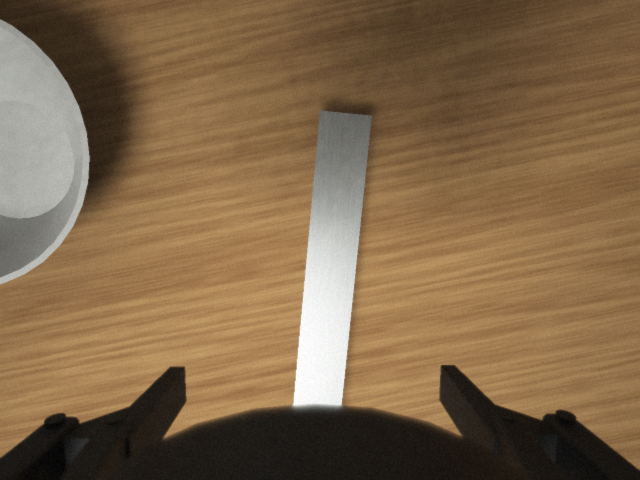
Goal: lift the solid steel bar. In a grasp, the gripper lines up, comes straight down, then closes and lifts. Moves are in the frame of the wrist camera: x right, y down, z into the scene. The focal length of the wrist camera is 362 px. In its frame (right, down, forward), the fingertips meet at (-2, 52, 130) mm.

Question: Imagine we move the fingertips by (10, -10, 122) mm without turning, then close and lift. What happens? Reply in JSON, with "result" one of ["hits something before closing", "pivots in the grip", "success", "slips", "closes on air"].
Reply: {"result": "success"}

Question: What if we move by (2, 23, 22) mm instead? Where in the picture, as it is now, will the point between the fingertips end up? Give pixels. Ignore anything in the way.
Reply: (318, 416)

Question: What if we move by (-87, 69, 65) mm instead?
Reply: (153, 464)

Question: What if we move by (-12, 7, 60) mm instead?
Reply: (292, 351)

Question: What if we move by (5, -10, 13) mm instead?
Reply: (326, 345)

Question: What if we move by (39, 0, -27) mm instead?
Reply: (447, 421)

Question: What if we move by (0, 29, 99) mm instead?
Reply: (316, 367)

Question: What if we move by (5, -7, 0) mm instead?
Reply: (327, 363)

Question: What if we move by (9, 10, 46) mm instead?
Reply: (333, 367)
